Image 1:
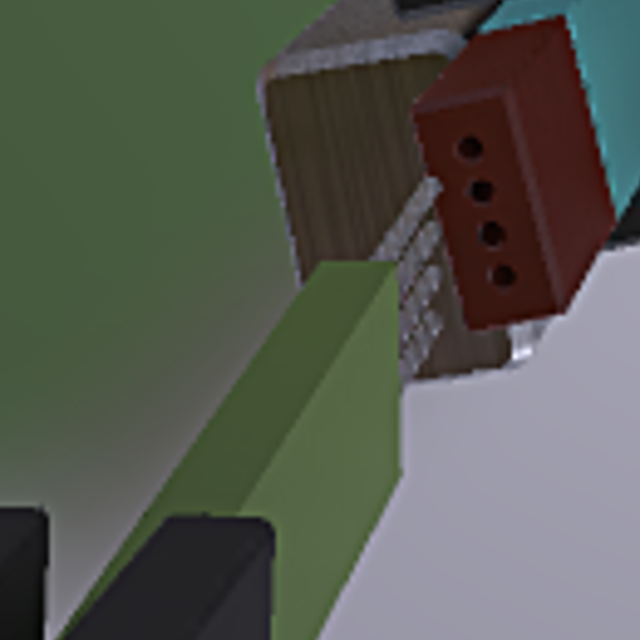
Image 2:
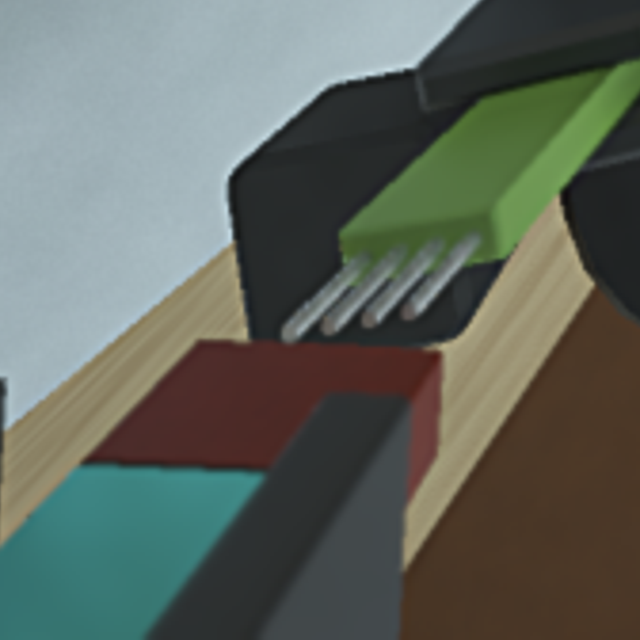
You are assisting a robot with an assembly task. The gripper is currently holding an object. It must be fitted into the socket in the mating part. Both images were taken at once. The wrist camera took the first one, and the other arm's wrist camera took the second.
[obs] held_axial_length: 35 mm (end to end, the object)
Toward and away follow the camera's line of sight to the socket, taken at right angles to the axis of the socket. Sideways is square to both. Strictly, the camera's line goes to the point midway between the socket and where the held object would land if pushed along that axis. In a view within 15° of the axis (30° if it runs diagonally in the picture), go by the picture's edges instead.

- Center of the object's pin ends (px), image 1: [432, 252]
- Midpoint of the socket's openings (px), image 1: [485, 214]
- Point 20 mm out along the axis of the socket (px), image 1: [277, 509]
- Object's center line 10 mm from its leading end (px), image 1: [337, 411]
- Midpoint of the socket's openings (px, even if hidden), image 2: [320, 394]
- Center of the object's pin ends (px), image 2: [348, 322]
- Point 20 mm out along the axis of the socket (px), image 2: [480, 182]
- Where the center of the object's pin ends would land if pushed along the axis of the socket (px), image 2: [295, 391]
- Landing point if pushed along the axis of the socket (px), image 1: [477, 191]
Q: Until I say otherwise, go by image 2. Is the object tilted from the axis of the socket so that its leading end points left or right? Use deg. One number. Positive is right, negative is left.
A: -5
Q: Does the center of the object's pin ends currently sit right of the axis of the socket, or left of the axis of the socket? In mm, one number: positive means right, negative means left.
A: -1
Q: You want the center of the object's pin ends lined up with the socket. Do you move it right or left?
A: Right
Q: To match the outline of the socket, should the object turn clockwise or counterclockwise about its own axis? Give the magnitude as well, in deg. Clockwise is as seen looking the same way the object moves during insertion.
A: Counterclockwise, 15 degrees
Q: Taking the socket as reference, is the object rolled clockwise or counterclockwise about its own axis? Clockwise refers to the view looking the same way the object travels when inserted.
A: Clockwise
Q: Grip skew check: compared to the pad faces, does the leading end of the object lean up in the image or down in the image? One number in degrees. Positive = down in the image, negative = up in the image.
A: -2
